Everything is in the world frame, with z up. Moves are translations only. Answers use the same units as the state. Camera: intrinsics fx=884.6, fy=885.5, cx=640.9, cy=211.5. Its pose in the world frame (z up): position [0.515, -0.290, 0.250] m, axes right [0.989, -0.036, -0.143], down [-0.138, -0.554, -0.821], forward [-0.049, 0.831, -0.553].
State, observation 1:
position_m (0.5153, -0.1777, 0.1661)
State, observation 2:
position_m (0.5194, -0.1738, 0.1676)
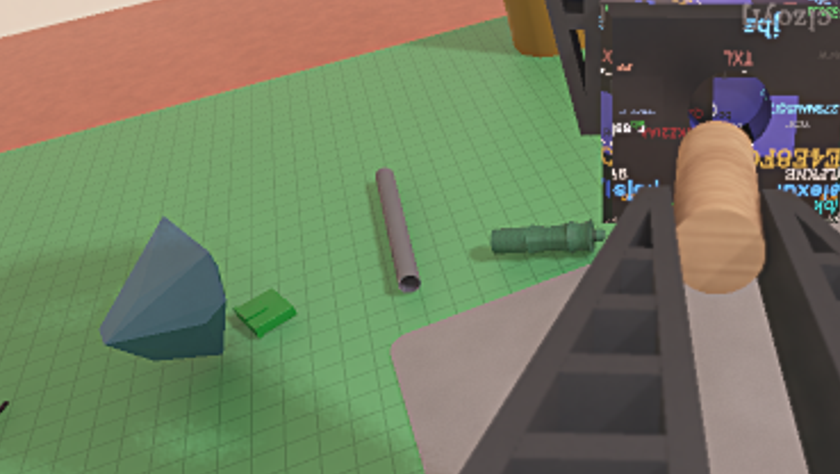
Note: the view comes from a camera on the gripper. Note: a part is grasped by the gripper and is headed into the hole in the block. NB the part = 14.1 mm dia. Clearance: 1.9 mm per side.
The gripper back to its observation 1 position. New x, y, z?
(0.5153, -0.1777, 0.1661)
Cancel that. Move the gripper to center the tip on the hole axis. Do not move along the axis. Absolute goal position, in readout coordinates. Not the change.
(0.5248, -0.1739, 0.1669)
